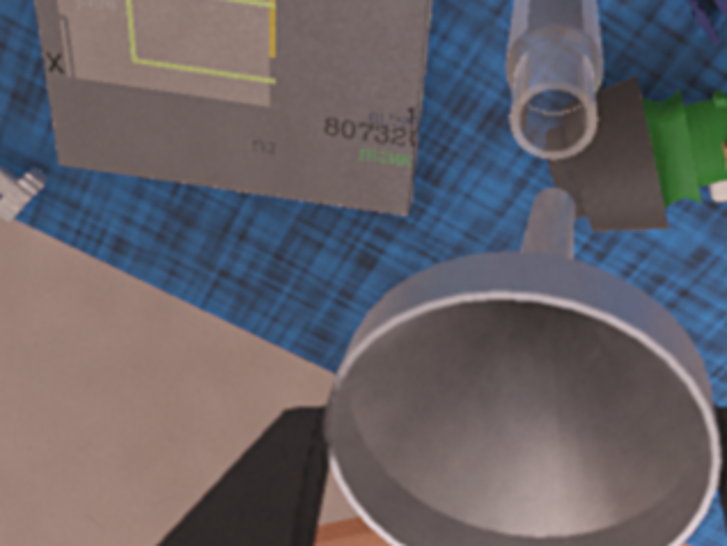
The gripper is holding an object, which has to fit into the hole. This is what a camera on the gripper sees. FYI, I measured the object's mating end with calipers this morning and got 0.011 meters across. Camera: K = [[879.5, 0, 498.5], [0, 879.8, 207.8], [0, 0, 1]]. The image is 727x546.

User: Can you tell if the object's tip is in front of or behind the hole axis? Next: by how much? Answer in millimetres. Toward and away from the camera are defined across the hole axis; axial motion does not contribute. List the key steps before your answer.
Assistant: Tip at (553, 206), hole at (553, 121)
Gap along the axis ≈ 11.1 mm
Pushed straight in, it lands at (554, 180)
Its miss has a component of 59.2 px away from the viewer
Scale that way ≈ 4.03 px/mm
Offset = 59.2 / 4.03 = 14.7 mm
Answer: behind, 14.7 mm
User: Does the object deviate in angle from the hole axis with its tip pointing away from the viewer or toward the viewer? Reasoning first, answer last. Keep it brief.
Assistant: Tip at (553, 206)
50 mm back along its center line: (532, 350)
If it were straight, that would be at (551, 365)
The difference has a component of 14.0 px toward the viewer
At about 4.64 px/mm, that's 14.0 / 4.64 = 3.0 mm
Its rear end leans asin(3.0 / 50) = 3° that way, so its tip points away from the viewer
Answer: away
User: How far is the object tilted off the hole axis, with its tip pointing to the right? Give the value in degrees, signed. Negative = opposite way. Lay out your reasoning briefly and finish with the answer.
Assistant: Tip at (553, 206)
50 mm back along its center line: (532, 350)
If it were straight, that would be at (551, 365)
The difference has a component of 19.3 px to the left
At about 6.1 px/mm, that's 19.3 / 6.1 = 3.2 mm
Its rear end leans asin(3.2 / 50) = 4° that way, so its tip points to the right
Answer: +4
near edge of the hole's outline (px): (554, 89)
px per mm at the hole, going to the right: 4.7
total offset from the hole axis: 14.7 mm
